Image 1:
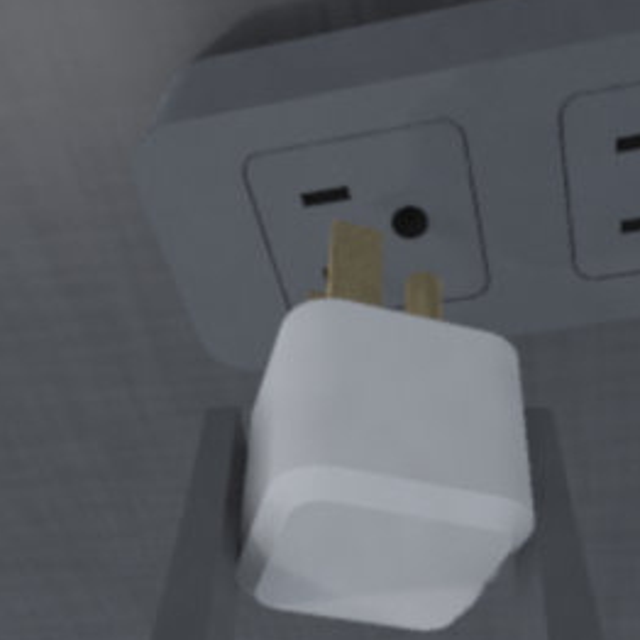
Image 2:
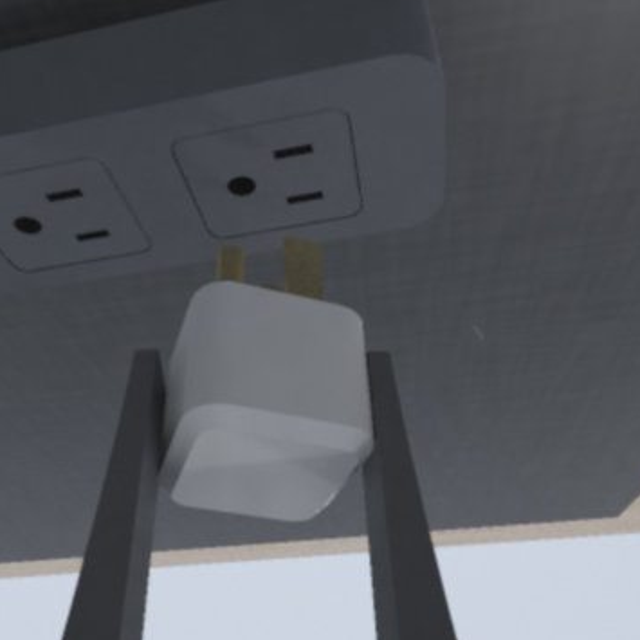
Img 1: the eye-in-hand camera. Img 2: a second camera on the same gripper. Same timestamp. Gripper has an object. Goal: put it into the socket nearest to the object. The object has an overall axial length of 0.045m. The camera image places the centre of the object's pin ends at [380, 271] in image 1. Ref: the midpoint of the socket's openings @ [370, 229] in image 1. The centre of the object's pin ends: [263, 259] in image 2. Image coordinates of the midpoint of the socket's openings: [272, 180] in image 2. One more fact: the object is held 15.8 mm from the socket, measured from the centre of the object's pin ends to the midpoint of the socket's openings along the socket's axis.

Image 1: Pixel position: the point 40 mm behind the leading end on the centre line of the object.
[378, 531]
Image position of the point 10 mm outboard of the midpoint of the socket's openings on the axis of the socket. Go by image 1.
[366, 267]
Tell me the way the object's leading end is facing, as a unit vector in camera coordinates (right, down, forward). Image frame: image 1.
[0.01, -0.80, 0.60]
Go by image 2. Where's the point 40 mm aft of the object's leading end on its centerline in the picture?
[261, 450]
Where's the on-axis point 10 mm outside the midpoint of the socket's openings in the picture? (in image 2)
[274, 223]
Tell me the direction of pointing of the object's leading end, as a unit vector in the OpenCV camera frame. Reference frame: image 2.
[0.01, -0.80, 0.60]
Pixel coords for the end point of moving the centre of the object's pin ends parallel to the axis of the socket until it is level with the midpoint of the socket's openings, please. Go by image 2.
[259, 192]
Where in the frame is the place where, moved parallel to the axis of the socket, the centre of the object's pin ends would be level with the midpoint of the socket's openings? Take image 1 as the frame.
[386, 211]
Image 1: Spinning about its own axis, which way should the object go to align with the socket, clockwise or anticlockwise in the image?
It should go anticlockwise.
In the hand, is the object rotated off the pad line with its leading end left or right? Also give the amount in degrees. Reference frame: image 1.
0°
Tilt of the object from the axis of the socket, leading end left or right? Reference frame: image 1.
Left
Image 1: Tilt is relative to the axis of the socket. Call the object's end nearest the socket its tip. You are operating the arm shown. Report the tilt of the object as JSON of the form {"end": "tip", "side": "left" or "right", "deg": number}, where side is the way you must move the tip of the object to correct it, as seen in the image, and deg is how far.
{"end": "tip", "side": "right", "deg": 3}
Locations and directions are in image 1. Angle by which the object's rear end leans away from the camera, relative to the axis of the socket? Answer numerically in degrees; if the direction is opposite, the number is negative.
10
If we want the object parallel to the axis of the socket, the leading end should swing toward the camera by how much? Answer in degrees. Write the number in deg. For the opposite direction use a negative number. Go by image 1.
-10
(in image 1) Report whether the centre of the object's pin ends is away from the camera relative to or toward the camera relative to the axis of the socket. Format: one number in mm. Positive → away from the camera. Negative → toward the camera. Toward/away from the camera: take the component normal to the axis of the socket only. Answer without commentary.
-3.2
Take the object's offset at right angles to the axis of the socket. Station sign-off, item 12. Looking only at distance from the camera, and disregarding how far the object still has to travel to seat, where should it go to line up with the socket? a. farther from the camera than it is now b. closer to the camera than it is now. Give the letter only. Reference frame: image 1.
a
